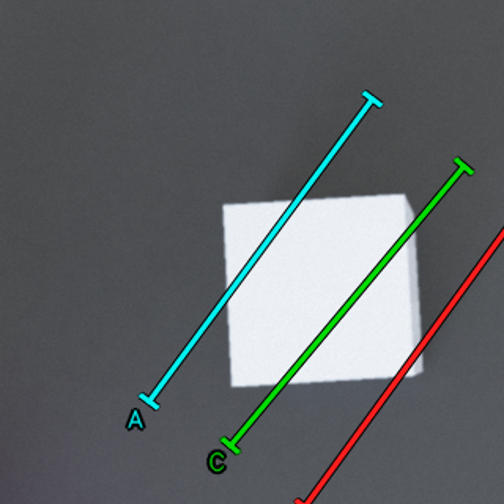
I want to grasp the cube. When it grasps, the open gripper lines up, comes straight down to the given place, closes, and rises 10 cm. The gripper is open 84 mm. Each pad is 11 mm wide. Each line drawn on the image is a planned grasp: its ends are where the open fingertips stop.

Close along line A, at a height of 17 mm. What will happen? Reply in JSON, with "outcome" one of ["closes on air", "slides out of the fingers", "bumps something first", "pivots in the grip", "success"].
{"outcome": "slides out of the fingers"}
